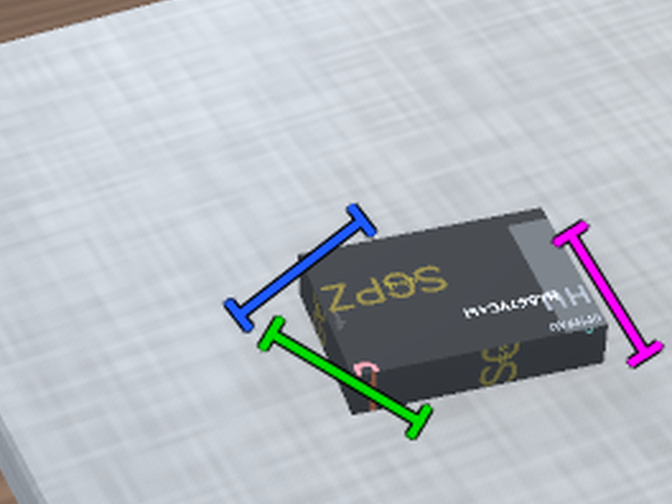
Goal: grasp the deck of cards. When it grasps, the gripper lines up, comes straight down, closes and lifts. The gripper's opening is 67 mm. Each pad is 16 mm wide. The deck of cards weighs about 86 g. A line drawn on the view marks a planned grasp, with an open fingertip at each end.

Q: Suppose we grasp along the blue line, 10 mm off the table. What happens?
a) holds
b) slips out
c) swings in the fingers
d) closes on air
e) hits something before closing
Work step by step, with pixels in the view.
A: Open fingertips: [238, 315] and [361, 220]
Way in: clear.
The fingers overlap it by 9 mm from their tips.
They meet a corner or a slope.
That's too steep for friction to hold.
Answer: b
